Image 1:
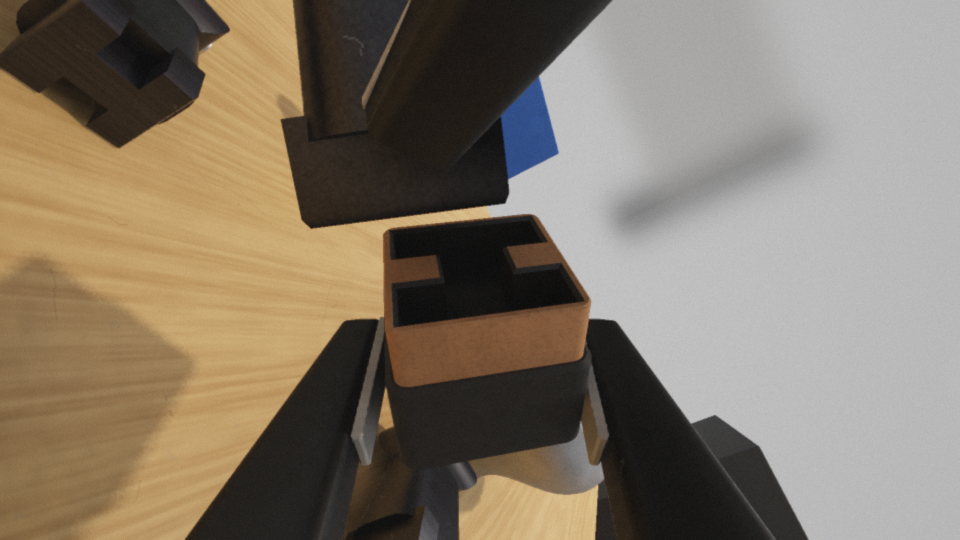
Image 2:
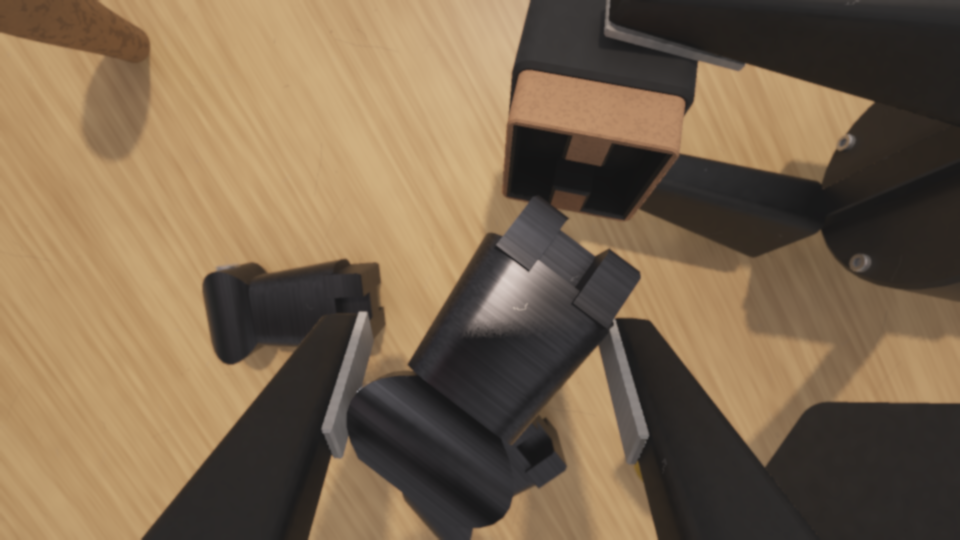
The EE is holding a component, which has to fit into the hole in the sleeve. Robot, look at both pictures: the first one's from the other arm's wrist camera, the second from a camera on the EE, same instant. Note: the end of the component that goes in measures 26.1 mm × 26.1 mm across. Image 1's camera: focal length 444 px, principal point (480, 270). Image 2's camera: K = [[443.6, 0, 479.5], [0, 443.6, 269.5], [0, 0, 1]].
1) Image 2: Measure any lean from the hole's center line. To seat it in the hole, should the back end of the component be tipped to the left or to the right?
right
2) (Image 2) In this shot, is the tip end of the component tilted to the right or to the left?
It's tilted to the right.
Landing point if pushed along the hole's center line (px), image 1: (427, 274)
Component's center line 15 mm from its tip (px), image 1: (404, 107)
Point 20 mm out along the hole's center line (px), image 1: (471, 149)
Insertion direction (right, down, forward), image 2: [0.22, -0.93, 0.29]
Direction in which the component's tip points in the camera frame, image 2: [0.59, -0.78, 0.20]
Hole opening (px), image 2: (576, 178)
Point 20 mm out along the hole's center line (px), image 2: (560, 266)
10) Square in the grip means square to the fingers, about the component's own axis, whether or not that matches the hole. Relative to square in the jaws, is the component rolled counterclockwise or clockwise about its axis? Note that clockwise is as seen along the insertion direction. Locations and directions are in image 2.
Clockwise
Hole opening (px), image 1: (474, 261)
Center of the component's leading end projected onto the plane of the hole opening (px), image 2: (578, 199)
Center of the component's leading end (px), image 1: (420, 209)
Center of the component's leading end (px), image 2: (570, 247)
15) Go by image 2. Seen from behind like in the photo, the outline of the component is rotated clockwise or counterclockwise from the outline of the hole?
clockwise
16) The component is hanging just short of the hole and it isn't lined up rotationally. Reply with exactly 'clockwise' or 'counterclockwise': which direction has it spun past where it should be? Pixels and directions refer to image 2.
clockwise
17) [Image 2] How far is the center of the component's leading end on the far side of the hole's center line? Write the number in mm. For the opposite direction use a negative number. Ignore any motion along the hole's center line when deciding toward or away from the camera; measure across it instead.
9
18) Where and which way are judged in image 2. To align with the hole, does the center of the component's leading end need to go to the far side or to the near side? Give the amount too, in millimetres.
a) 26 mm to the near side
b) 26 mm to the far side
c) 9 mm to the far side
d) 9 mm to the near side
d
